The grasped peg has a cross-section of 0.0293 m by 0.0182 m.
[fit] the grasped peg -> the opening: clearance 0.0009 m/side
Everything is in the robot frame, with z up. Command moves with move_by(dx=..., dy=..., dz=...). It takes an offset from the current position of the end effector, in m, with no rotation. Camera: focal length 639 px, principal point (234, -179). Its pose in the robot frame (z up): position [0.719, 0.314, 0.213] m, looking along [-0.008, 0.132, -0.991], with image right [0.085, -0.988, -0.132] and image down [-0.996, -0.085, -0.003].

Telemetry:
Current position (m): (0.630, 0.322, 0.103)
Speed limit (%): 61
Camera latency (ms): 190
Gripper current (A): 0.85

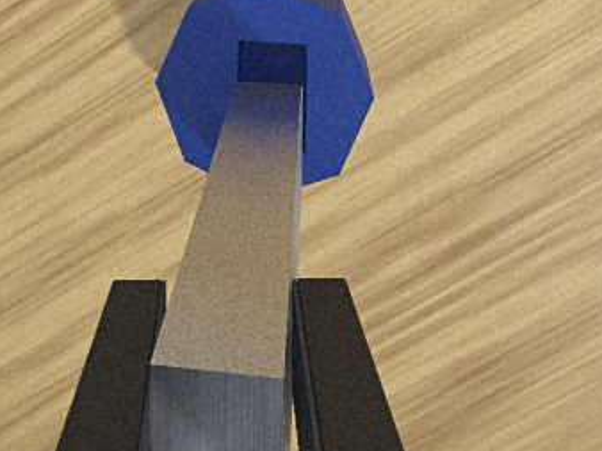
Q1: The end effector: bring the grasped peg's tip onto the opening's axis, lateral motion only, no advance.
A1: move_by(dx=0.008, dy=0.000, dz=0.000)
